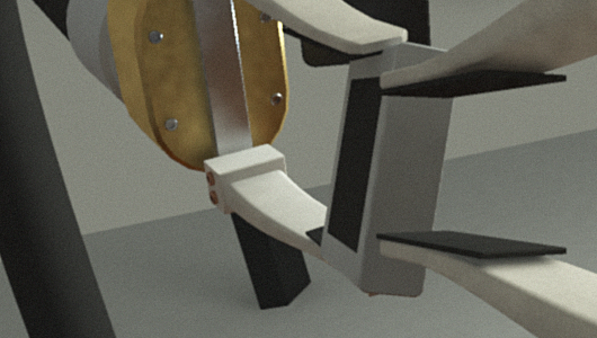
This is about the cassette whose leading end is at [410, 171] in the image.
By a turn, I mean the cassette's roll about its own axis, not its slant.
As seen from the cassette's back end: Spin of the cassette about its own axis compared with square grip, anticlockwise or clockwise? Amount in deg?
anticlockwise, 18.9°

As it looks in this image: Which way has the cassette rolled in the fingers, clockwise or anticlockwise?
clockwise

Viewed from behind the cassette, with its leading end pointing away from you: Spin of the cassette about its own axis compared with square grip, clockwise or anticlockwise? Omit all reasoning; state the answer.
anticlockwise

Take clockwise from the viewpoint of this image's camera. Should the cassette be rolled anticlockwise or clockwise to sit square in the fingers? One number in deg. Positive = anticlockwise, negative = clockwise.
18.9
